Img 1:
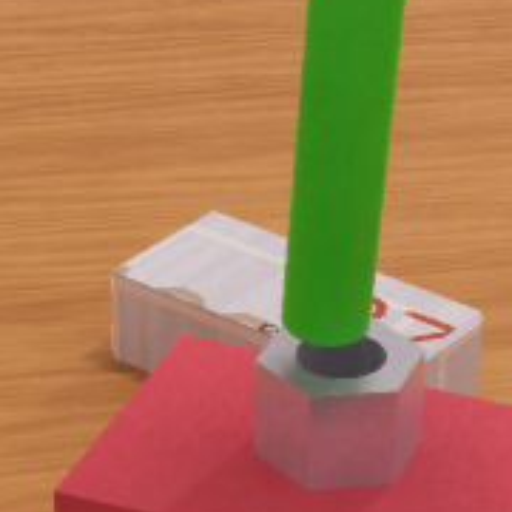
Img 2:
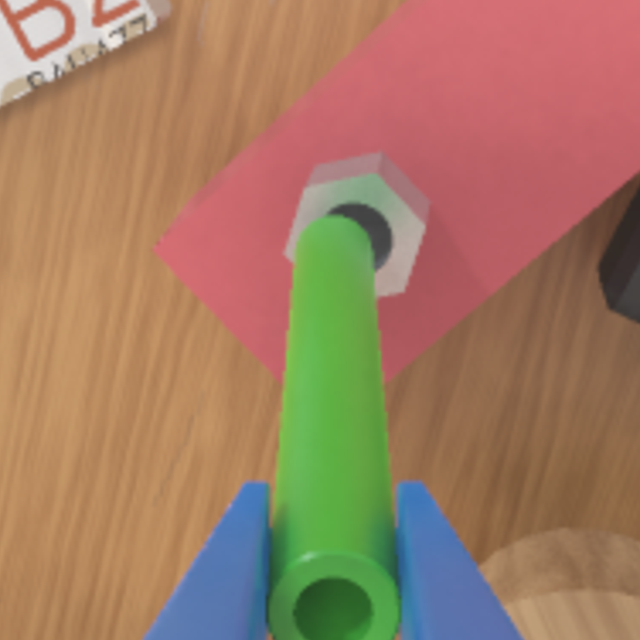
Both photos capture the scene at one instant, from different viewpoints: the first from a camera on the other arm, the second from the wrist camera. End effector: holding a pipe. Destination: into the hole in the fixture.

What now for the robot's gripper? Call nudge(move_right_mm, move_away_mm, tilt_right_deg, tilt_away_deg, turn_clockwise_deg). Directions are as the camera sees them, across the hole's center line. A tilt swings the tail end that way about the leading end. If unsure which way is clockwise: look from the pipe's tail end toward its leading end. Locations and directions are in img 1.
nudge(1.9, -1.8, -3, 5, 0)
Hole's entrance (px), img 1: (341,354)
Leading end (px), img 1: (325,319)
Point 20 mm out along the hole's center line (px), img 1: (346,201)
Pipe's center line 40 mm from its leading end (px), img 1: (355,12)
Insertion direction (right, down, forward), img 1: [-0.05, 0.83, 0.56]
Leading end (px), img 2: (333,252)
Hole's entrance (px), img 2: (354,240)
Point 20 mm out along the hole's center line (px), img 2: (339,284)
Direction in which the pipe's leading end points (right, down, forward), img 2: [0.00, -0.26, 0.97]
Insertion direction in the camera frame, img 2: [0.10, -0.27, 0.96]
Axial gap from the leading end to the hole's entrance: 0.35 cm
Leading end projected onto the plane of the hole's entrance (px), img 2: (336,245)
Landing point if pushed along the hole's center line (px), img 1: (324,346)

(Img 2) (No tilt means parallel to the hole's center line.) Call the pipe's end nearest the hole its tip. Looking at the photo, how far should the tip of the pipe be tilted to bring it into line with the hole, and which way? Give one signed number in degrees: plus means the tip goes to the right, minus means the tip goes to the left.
5.5°

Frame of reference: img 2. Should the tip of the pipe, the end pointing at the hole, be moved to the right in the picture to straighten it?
Yes
